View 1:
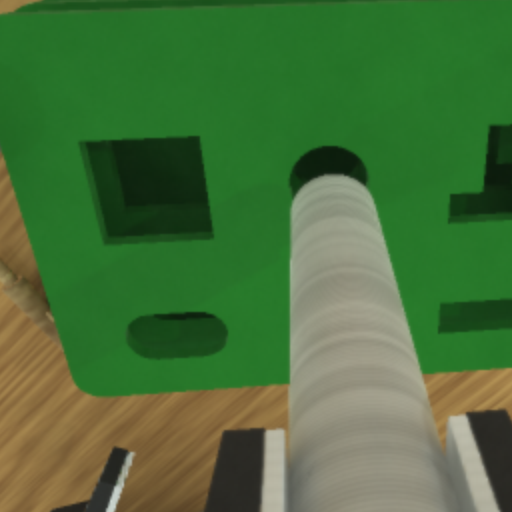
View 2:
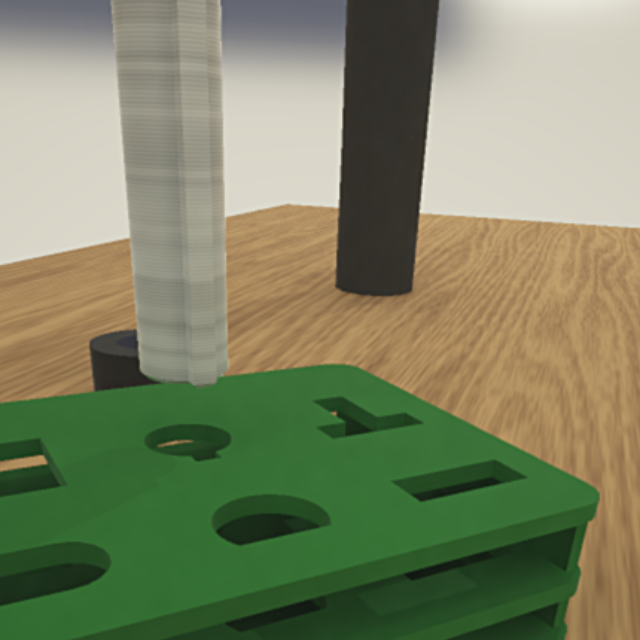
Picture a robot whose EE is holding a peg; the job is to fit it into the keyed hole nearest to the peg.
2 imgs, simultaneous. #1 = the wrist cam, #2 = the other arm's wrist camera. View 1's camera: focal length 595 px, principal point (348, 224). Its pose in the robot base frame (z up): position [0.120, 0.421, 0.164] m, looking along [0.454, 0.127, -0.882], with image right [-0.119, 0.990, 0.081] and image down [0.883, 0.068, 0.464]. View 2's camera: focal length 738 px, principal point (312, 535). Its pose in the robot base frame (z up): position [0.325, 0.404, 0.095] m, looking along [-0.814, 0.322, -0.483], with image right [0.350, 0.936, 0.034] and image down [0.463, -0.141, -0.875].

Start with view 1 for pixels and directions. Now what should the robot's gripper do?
It's lined up and straight, so slide it straight in.
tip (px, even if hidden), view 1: (333, 211)
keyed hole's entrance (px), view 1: (329, 183)
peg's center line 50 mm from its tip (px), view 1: (354, 371)
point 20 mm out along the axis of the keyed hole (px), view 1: (334, 222)
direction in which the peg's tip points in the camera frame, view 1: [-0.08, -0.46, 0.88]
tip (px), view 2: (184, 372)
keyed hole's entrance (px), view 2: (188, 439)
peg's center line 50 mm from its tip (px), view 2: (170, 91)
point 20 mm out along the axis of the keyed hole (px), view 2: (183, 347)
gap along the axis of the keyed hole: 14.7 mm
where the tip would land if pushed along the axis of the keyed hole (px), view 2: (188, 439)
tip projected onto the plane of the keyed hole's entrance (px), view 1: (329, 183)
